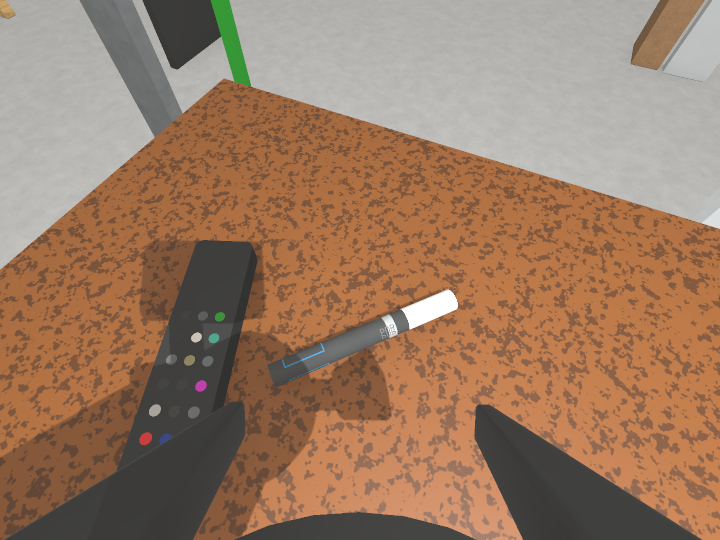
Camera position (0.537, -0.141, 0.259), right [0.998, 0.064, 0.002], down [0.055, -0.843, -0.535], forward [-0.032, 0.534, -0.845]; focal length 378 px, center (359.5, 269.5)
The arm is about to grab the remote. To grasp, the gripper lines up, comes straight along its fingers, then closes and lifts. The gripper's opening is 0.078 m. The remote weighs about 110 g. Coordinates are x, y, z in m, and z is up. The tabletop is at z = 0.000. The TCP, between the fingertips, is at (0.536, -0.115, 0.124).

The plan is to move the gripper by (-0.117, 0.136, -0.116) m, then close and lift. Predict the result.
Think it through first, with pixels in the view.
Open fingertips: (175, 259) and (273, 259)
Their height above the table: 0.008 m
Way in: clear.
The fingers overlap it by 0.018 m from their tips.
Width at the pads: 0.045 m
Once gripped, the pads press on it head-on.
Weight: about 110 g
Center of mass: (199, 348)
The pads can hold that.
Answer: It's held firmly, and lifts cleanly.

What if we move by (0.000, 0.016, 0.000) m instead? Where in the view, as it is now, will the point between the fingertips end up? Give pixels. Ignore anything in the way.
(362, 372)

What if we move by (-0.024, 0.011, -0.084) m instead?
(316, 426)
